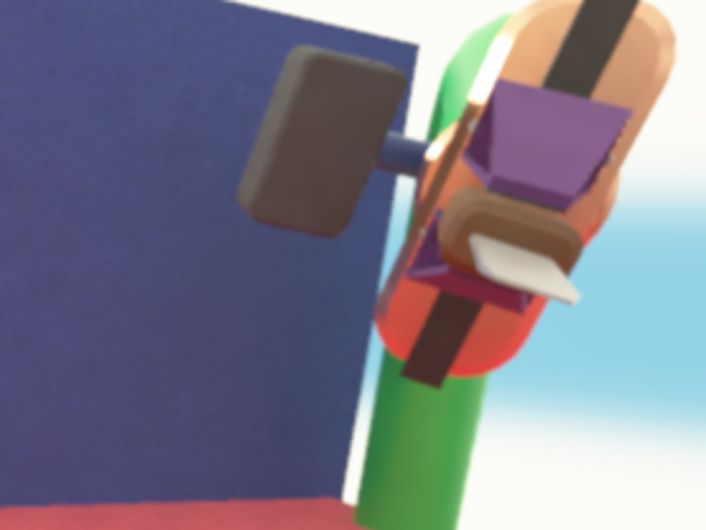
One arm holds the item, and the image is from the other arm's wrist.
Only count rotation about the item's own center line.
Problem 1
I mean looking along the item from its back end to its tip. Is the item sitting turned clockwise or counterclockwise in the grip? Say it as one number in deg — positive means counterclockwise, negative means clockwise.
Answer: +2.4
